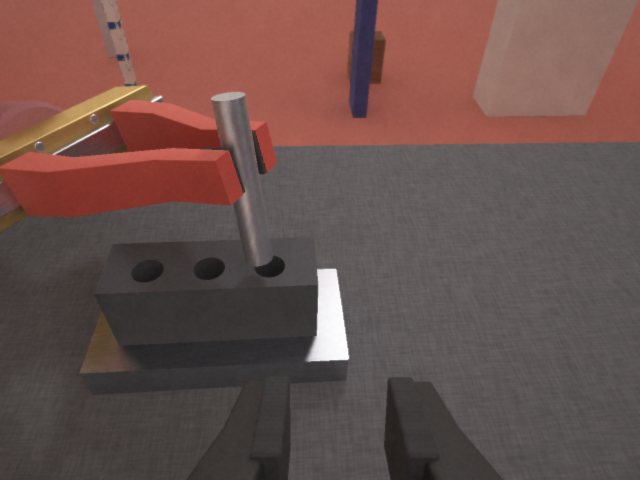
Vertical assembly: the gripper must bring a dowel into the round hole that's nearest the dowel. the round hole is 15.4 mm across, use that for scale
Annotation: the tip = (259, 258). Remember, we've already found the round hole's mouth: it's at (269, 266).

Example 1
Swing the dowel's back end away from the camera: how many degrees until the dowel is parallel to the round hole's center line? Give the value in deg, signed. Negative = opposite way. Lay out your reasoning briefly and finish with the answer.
If it were straight, the dowel would be seen about 45° from end-on
It's seen about 57° from end-on
Its back end leans 57 - 45 = 12° further from the camera, so its tip points nearer to the camera
=> -12
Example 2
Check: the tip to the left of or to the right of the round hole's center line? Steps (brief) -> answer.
Tip at (259, 258), round hole at (269, 266)
Gap along the axis ≈ 10.7 mm
Pushed straight in, it lands at (260, 273)
Its miss has a component of 9.7 px to the left
Scale that way ≈ 2.03 px/mm
Offset = 9.7 / 2.03 = 4.8 mm
=> Left
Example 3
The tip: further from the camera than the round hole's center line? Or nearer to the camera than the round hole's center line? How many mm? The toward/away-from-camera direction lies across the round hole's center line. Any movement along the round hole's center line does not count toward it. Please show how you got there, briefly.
Tip at (259, 258), round hole at (269, 266)
Gap along the axis ≈ 10.7 mm
Pushed straight in, it lands at (260, 273)
Its miss has a component of 6.7 px nearer to the camera
Scale that way ≈ 1.46 px/mm
Offset = 6.7 / 1.46 = 4.6 mm
=> Nearer, 4.6 mm
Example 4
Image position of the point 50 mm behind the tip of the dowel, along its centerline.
(240, 158)
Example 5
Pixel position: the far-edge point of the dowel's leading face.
(258, 250)
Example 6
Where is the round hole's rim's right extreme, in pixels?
(285, 264)
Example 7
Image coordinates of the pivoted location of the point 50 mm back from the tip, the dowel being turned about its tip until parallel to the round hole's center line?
(250, 169)
